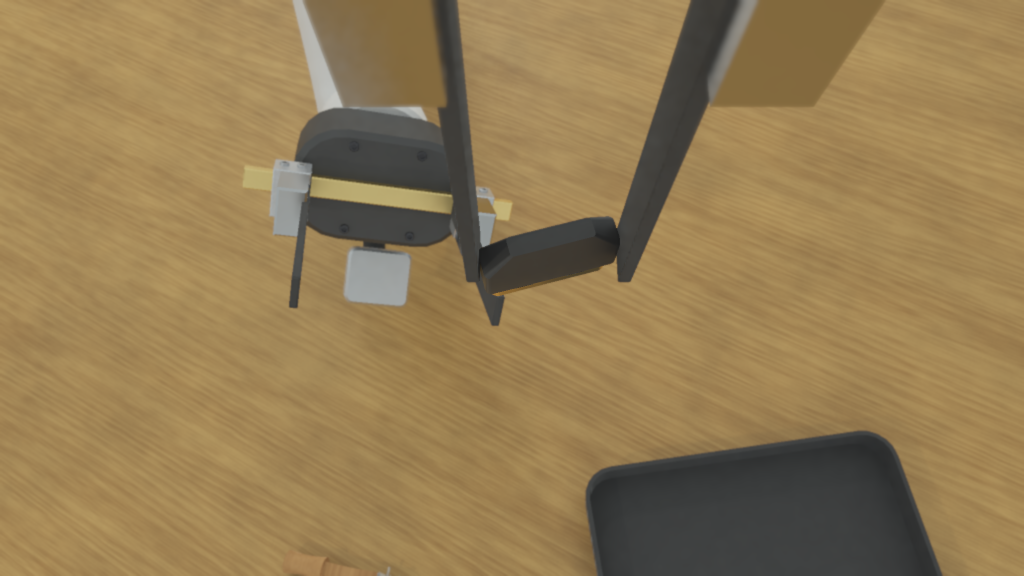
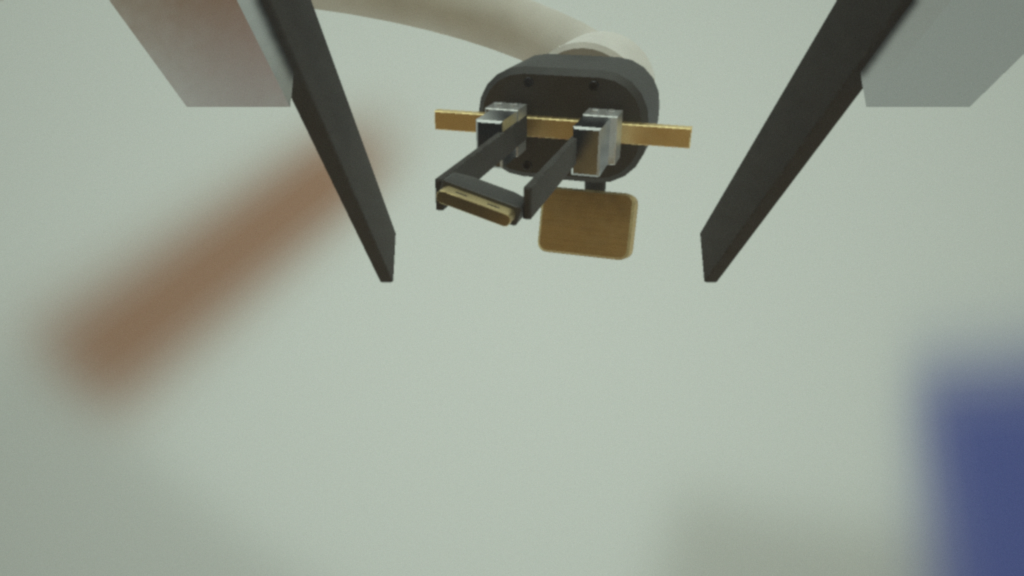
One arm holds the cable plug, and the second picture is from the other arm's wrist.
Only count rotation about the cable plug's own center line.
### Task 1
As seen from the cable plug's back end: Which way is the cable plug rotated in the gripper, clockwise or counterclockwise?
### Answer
Counterclockwise

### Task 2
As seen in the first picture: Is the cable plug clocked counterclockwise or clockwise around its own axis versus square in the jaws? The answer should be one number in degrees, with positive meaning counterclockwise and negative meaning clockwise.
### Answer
15.1

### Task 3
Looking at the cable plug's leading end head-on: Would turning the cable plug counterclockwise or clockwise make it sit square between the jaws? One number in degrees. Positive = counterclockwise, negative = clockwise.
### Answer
15.1

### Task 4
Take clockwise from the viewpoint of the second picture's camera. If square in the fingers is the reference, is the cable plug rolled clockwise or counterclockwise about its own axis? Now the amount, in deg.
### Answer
Clockwise, 15.1 degrees
